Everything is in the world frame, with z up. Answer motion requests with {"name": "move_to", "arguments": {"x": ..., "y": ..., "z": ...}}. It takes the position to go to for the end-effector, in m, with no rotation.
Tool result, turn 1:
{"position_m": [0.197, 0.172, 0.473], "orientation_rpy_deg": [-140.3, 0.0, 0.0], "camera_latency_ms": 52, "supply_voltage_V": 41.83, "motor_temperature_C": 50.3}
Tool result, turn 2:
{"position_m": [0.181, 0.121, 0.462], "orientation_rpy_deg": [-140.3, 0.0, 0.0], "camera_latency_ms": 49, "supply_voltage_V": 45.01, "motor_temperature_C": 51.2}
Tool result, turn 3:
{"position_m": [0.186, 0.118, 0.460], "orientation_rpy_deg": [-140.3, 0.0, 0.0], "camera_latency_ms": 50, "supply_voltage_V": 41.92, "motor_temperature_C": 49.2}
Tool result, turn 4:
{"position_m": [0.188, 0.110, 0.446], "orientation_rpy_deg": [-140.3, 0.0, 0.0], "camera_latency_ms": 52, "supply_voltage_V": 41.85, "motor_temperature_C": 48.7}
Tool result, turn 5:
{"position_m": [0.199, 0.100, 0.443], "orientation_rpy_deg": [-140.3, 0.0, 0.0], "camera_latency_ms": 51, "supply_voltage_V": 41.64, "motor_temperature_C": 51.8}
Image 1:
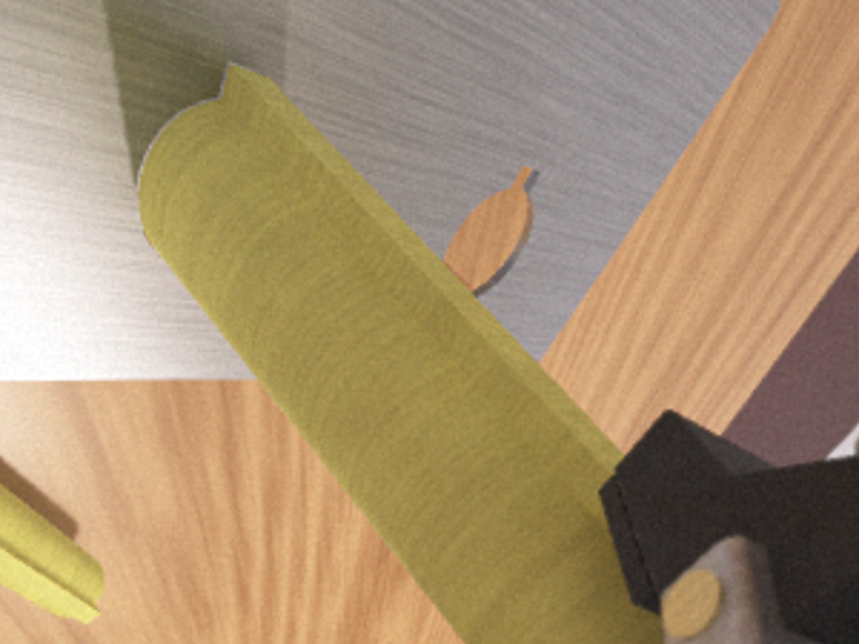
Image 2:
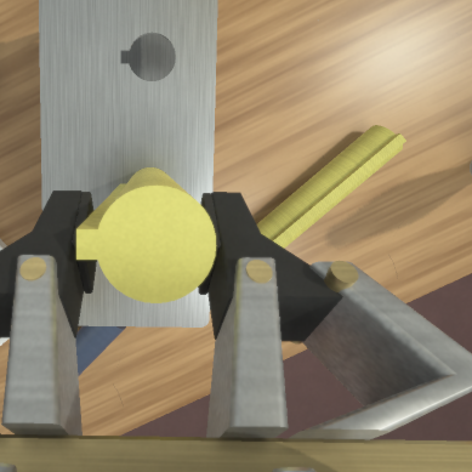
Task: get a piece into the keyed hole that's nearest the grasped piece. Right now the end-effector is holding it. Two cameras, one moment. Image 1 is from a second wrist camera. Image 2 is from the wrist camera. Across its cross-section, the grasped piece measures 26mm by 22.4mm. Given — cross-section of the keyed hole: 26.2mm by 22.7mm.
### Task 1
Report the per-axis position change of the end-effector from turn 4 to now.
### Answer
[0.011, -0.010, -0.003]

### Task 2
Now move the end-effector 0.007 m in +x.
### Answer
{"name": "move_to", "arguments": {"x": 0.206, "y": 0.100, "z": 0.443}}
